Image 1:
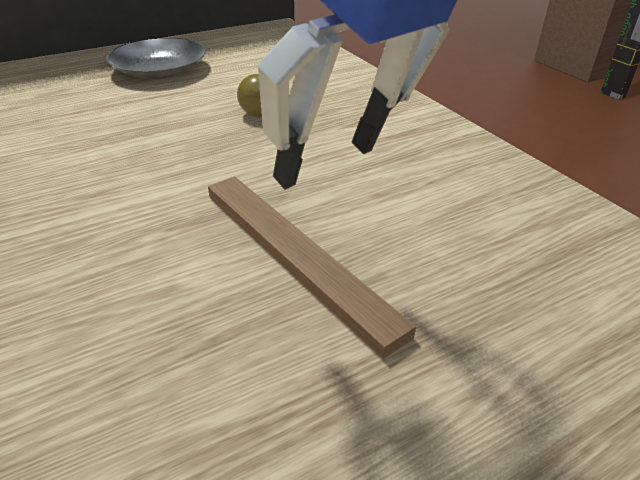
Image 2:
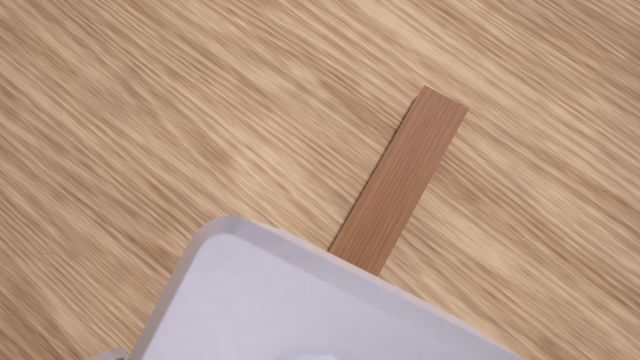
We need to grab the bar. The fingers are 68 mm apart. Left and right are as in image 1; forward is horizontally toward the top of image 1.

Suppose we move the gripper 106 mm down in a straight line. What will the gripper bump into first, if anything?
Nothing
